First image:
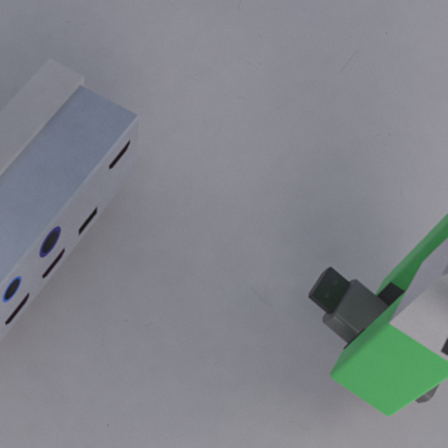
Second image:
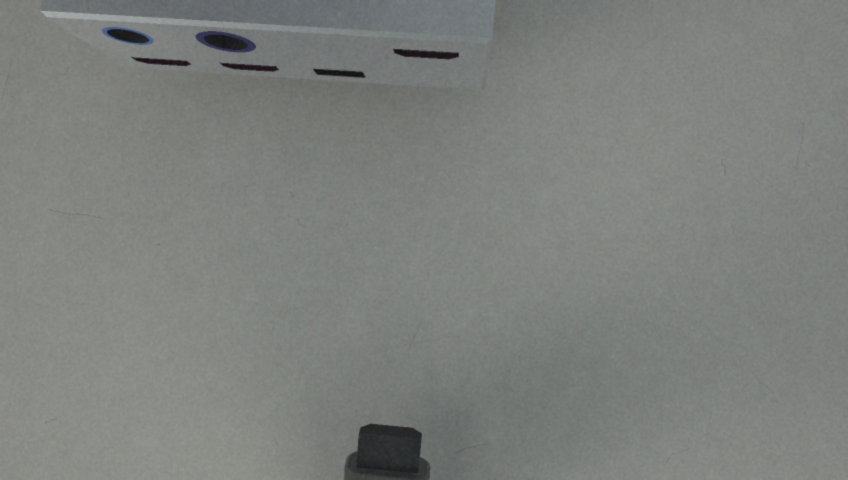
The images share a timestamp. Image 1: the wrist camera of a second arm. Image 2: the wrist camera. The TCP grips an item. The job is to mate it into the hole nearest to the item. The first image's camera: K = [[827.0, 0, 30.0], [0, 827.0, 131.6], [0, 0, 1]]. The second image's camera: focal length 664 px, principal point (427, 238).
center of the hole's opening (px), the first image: (119, 155)
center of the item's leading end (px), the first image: (317, 282)
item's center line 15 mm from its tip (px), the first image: (352, 311)
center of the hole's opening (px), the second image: (426, 54)
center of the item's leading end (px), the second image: (391, 430)
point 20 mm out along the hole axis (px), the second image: (419, 144)
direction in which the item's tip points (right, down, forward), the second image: [0.09, -0.95, -0.30]
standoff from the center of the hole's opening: 83.6 mm
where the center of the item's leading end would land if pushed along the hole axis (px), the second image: (420, 65)
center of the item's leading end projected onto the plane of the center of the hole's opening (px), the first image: (117, 170)
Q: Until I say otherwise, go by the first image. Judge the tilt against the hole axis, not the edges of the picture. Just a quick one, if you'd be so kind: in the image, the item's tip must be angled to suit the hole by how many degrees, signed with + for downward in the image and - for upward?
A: +12°
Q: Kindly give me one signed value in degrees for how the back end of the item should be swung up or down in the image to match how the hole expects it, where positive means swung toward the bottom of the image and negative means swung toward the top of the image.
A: -12°
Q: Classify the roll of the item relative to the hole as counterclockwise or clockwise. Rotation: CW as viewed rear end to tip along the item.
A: clockwise
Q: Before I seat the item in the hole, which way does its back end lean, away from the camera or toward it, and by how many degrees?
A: Away from the camera, by 18 degrees.
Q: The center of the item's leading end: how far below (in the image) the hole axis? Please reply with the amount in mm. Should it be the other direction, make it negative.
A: 5.3
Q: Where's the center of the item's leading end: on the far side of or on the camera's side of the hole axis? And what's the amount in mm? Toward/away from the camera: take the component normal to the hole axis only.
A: 6.1 mm to the far side
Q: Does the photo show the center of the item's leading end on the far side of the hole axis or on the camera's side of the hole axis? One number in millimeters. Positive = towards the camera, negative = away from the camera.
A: -6.1
